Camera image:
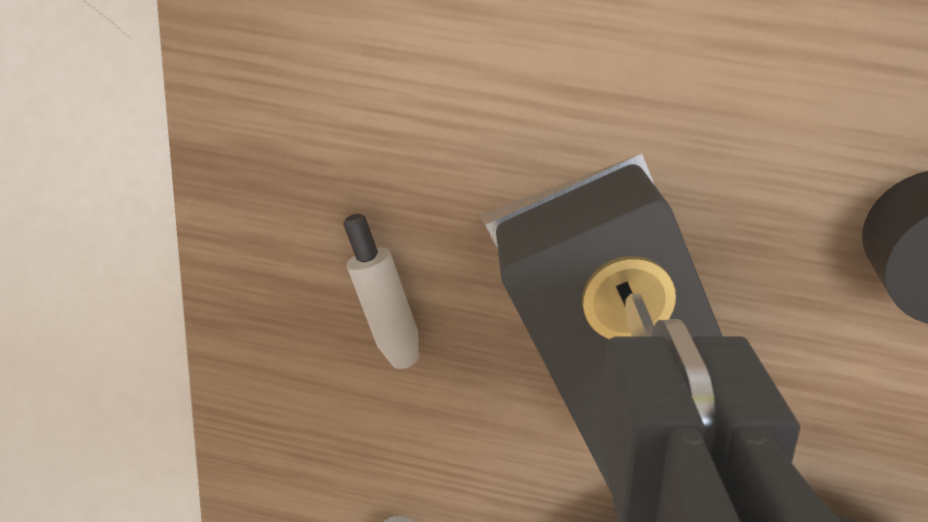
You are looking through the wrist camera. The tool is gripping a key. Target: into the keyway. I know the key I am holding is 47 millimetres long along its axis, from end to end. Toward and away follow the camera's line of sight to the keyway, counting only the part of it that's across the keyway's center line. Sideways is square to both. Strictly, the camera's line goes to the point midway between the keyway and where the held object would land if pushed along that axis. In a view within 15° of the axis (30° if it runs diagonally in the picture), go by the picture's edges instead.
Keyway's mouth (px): (629, 301)
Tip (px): (630, 304)
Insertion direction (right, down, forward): [-0.01, -0.40, 0.92]
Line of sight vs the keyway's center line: 29°
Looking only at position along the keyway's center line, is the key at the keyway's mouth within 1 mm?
No
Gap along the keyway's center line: 3.1 mm
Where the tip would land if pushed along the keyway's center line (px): (627, 297)
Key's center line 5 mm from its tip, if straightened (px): (635, 317)
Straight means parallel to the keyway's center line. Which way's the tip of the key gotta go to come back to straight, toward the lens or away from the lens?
Away
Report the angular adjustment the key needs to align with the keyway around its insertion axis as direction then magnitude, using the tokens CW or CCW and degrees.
CCW 26
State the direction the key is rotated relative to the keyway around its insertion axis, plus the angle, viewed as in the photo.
clockwise, 26°
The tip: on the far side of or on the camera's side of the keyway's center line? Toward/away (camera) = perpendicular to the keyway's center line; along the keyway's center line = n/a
Camera's side
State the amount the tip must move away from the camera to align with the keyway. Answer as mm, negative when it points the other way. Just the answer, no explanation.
+1.0
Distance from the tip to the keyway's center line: 1.0 mm
